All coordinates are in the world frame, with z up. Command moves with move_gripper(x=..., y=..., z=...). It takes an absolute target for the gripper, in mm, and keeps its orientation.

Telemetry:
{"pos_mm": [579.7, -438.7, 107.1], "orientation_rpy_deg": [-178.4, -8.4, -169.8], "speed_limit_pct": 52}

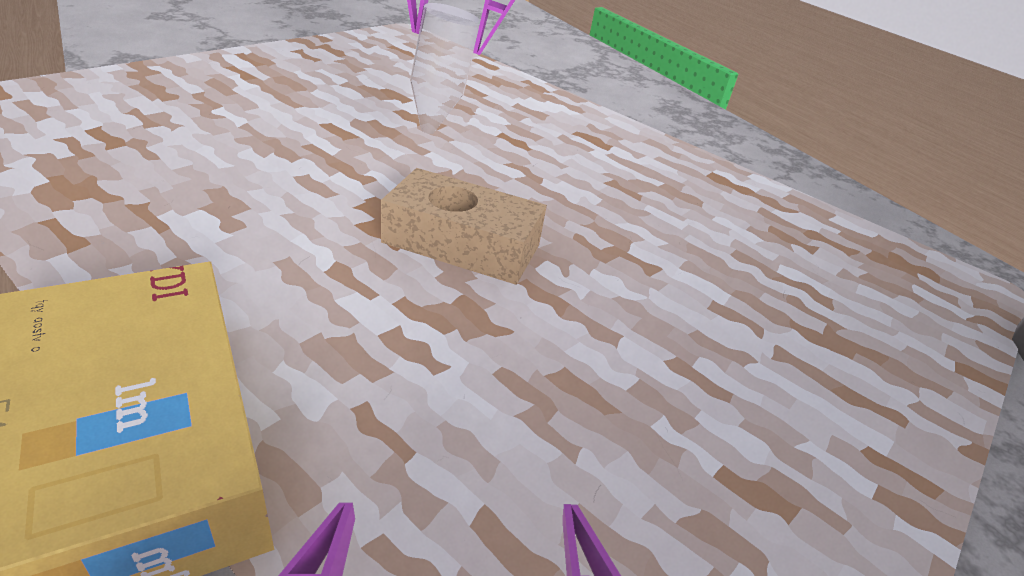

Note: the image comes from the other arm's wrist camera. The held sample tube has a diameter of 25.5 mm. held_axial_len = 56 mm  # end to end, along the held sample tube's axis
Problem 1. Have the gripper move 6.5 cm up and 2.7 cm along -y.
move_gripper(x=579.7, y=-465.7, z=172.1)
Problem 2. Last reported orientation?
[-178.4, -8.4, -169.8]
